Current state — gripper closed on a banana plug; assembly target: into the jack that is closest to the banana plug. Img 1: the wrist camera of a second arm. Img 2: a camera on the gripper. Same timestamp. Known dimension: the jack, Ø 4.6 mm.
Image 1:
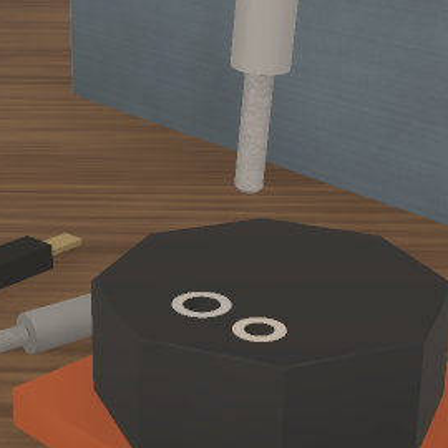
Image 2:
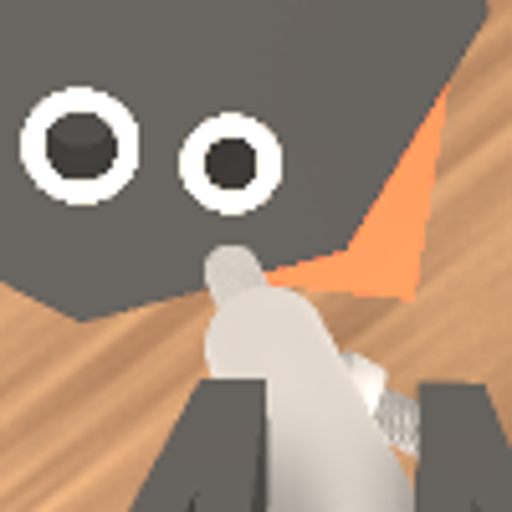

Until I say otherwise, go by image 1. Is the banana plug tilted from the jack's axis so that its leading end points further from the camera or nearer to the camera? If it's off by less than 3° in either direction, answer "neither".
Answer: neither

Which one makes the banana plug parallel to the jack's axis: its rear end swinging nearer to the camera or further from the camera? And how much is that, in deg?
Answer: Further, 1°

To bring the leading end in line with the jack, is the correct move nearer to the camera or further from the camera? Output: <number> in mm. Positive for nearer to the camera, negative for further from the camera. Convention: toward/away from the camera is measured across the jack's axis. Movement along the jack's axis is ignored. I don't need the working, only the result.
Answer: -0.6

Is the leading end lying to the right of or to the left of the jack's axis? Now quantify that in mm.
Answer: Left, 2.2 mm

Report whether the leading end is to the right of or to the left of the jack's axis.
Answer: Left

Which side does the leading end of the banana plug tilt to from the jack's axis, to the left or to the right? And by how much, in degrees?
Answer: Left, 4°

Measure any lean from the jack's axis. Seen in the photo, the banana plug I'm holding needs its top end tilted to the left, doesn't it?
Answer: Yes
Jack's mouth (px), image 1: (259, 329)
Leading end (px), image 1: (248, 189)
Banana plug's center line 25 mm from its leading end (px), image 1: (265, 16)
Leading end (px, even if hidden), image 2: (230, 268)
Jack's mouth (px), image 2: (231, 164)
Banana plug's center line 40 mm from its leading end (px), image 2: (319, 460)
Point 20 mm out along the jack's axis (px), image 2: (248, 236)
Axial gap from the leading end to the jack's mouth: 22.3 mm
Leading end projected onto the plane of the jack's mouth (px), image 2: (213, 184)
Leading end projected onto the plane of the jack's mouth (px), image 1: (244, 330)
